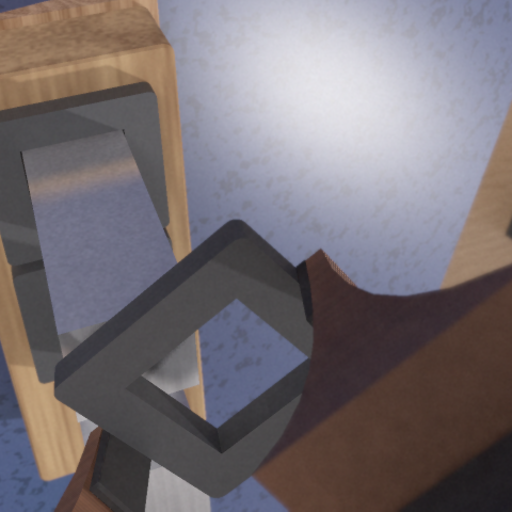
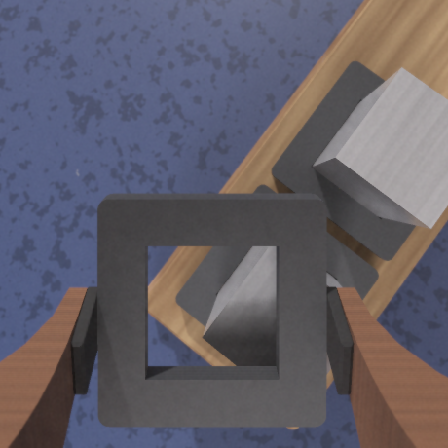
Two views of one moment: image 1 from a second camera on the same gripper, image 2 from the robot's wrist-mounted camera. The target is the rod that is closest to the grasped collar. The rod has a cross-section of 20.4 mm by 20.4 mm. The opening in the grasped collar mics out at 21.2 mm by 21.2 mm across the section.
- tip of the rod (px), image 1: [133, 361]
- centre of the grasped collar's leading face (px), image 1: [223, 356]
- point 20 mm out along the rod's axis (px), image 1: [167, 474]
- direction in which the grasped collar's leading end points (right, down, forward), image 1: [-0.16, -0.42, 0.89]
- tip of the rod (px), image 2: [284, 327]
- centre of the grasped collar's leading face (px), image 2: [212, 302]
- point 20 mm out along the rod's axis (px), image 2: [290, 354]
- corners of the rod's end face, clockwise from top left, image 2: [272, 242], [368, 316], [297, 416], [201, 337]
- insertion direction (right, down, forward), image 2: [0.06, 0.16, 0.98]
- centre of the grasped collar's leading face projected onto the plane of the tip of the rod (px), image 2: [214, 296]
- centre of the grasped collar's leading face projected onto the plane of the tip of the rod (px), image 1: [209, 323]
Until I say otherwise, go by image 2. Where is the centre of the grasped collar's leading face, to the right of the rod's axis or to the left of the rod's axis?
left
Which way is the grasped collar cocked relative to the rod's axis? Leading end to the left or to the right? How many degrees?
left, 4 degrees
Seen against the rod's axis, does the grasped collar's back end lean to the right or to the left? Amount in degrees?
right, 4 degrees
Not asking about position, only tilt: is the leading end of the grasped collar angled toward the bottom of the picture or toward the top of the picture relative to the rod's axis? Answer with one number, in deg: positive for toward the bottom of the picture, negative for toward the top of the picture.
-10
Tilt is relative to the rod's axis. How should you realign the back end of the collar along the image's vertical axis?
Tilt it up
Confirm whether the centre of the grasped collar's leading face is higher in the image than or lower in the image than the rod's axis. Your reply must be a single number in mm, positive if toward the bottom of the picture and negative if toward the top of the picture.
-5.1
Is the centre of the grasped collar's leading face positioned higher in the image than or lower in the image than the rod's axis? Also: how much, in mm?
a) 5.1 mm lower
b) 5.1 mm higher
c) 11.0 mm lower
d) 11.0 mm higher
b
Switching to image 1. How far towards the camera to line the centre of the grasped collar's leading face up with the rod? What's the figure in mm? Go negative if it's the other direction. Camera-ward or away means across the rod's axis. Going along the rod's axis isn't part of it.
-1.3
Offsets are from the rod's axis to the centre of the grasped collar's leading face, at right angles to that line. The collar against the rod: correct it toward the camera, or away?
away
